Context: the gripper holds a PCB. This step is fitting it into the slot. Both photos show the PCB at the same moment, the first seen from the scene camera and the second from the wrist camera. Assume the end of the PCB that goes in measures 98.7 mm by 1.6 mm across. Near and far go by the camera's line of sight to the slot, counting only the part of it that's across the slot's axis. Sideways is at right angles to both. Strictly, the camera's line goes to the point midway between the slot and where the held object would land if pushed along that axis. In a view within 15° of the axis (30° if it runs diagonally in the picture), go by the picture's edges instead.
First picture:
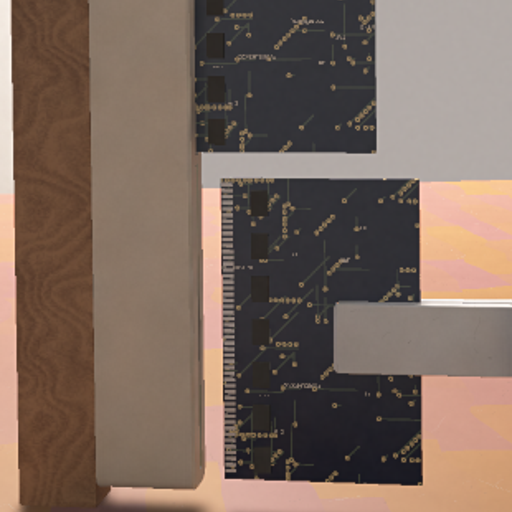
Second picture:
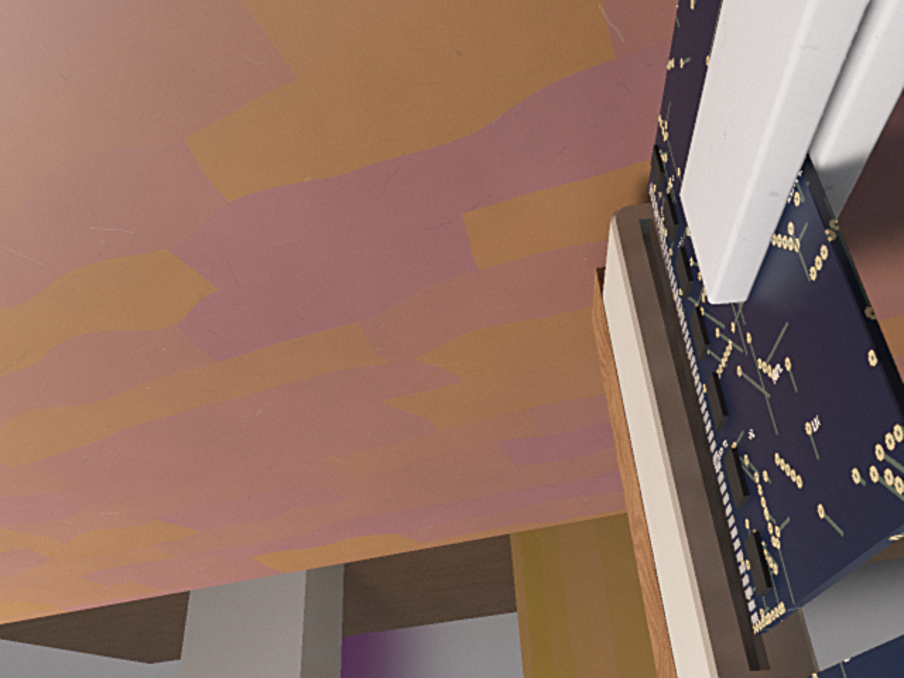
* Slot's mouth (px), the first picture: [199, 316]
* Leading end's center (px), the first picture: [222, 328]
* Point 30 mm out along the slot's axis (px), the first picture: [289, 318]
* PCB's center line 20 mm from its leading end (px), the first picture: [283, 329]
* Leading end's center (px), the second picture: [695, 369]
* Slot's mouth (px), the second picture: [692, 403]
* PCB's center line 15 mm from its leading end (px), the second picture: [709, 329]
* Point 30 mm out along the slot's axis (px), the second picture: [721, 324]
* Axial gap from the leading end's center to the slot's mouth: 8 mm
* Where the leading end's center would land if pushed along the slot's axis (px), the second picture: [689, 388]
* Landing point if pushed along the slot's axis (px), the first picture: [199, 327]
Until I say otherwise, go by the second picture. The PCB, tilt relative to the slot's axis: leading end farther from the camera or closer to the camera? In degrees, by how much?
0 degrees
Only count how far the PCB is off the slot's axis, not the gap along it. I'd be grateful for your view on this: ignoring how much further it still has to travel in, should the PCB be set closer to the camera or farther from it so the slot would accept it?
closer
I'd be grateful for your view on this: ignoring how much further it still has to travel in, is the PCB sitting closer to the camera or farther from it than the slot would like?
farther
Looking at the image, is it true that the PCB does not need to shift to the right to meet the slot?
No
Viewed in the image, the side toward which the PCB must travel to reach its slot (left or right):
Right
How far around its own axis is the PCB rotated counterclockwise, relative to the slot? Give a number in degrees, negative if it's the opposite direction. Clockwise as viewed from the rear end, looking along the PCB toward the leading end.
-1
